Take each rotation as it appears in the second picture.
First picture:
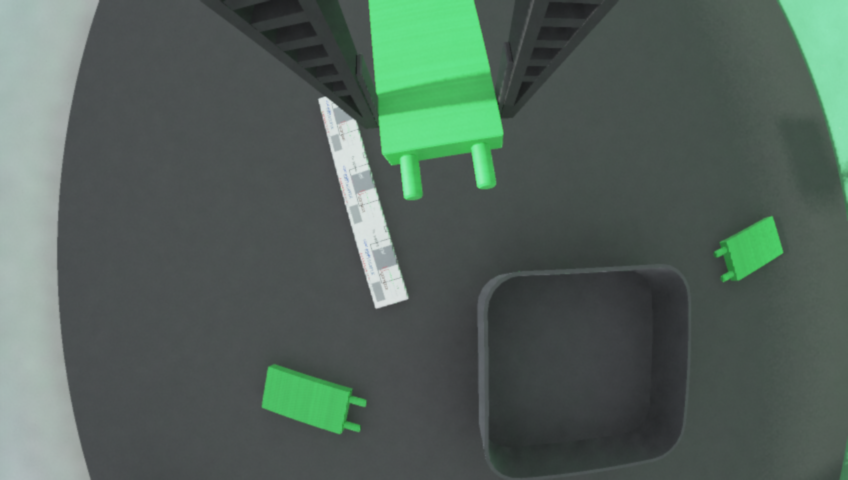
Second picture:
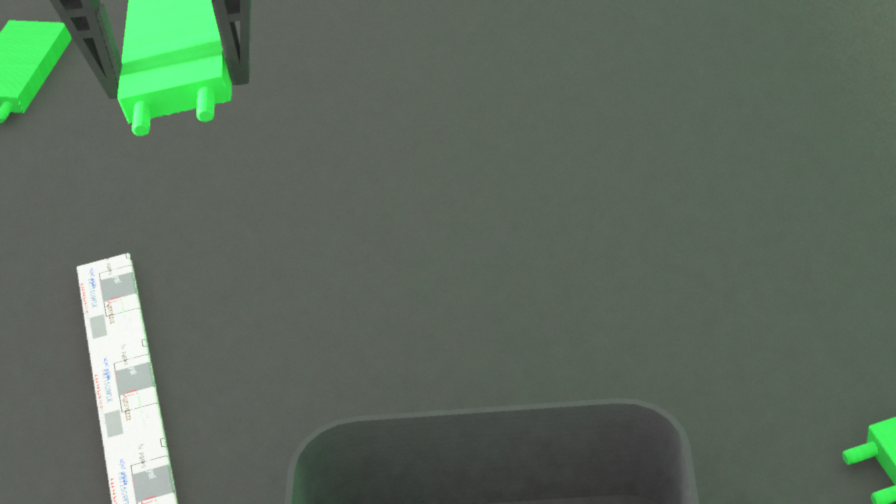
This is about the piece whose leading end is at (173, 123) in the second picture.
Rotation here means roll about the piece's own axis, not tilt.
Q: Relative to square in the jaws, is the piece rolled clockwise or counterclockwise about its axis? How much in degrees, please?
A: 5° counterclockwise
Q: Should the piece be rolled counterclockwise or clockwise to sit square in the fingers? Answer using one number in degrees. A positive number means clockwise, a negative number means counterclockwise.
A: 5
